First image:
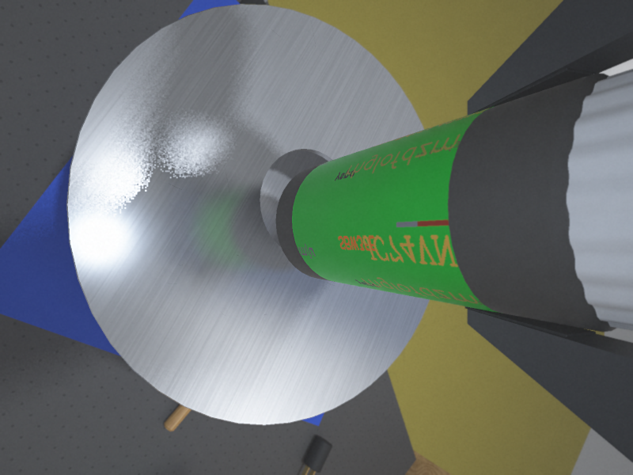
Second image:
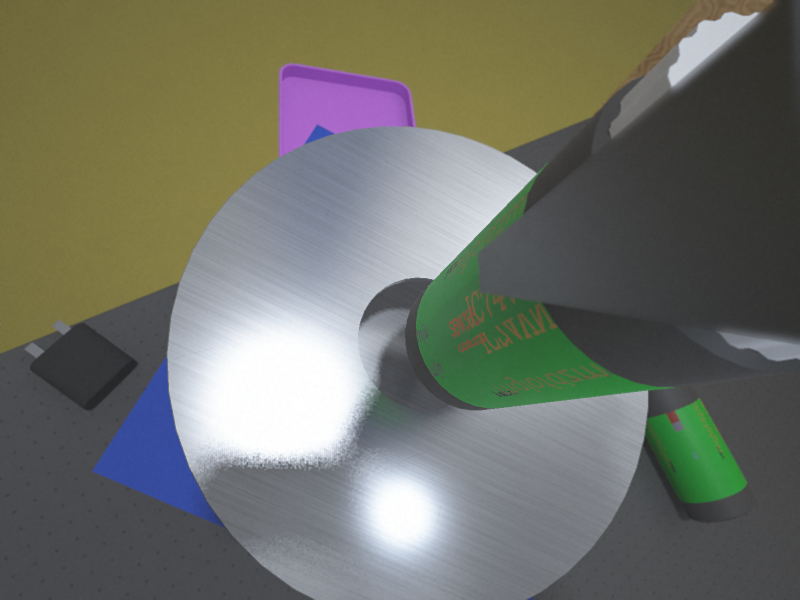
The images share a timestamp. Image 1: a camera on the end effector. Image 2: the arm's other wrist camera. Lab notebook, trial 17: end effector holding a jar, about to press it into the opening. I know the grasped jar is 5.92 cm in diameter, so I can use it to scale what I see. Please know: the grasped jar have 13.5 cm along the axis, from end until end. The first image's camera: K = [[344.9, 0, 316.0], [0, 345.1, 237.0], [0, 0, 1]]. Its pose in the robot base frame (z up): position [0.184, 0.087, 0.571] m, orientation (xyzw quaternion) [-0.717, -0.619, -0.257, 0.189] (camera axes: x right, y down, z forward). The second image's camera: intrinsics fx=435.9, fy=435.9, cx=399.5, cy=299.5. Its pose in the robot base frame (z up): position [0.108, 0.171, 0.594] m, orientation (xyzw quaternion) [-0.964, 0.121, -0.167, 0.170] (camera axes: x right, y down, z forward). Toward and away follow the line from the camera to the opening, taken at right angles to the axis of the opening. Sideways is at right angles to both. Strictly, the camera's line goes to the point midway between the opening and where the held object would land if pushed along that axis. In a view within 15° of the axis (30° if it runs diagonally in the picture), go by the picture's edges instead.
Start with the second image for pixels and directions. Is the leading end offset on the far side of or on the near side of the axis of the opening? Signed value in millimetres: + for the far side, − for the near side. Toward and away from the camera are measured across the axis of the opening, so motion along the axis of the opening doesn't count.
9.1

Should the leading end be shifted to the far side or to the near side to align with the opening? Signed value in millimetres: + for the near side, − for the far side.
9.1

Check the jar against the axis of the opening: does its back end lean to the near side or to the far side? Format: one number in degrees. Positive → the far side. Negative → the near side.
0

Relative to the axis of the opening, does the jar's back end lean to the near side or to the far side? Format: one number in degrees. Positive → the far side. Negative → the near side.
0

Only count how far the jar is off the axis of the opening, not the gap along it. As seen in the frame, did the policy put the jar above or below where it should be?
Below

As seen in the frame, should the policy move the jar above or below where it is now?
Above

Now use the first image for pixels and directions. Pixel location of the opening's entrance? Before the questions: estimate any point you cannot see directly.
(310, 203)

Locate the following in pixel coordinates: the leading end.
(324, 222)

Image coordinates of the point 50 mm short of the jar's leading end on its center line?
(392, 218)

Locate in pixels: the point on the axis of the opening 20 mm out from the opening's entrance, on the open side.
(329, 200)

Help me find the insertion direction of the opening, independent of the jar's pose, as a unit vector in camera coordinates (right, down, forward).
[-0.53, 0.00, 0.85]

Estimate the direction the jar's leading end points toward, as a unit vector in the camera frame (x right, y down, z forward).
[-0.53, 0.00, 0.85]

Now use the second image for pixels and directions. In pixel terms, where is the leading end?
(469, 340)

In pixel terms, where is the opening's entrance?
(424, 341)

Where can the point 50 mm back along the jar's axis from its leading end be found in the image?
(529, 310)

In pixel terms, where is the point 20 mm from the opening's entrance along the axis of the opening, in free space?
(438, 331)

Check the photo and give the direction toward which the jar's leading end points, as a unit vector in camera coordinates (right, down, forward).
[-0.25, 0.28, 0.93]

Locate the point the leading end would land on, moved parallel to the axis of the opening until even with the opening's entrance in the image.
(450, 350)

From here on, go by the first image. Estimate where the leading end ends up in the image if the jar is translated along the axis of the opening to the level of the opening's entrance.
(302, 224)
